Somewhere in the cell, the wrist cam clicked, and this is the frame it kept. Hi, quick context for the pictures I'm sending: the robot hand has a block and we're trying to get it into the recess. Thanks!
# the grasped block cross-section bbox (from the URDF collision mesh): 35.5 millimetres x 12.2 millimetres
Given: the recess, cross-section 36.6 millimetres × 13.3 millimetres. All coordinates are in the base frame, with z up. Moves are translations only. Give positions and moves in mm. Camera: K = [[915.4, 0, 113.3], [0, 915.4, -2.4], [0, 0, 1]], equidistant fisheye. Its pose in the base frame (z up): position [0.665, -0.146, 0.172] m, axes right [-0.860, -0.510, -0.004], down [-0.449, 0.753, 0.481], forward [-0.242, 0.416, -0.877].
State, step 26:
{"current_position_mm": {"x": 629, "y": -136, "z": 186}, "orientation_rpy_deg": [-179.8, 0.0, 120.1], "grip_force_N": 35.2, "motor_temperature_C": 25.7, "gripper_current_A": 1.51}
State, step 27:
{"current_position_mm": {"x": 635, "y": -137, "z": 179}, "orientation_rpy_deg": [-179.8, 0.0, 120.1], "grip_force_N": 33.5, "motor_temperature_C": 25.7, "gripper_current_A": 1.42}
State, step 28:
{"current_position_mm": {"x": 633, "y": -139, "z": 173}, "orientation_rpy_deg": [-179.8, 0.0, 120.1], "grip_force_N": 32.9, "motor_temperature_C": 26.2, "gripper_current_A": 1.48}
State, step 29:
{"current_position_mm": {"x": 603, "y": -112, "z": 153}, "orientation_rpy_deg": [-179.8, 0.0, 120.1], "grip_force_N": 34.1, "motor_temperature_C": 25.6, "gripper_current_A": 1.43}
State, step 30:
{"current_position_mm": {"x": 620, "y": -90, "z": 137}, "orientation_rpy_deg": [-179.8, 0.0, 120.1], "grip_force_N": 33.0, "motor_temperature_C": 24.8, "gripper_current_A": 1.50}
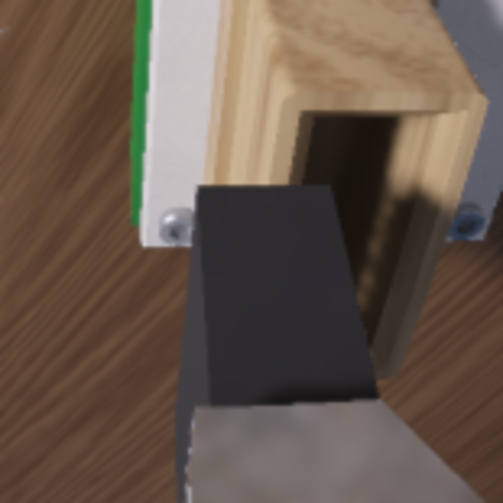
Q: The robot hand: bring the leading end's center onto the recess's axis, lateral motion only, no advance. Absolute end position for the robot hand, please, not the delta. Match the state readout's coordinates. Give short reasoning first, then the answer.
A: Now at {"x": 620, "y": -90, "z": 137}
Move by {"x": -11, "y": -6, "z": 0}
x: 620 - 11 = 609
y: -90 - 6 = -96
z: 137 + 0 = 137
Answer: {"x": 609, "y": -96, "z": 137}
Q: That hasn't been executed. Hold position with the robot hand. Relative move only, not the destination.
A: {"x": 0, "y": 0, "z": 0}
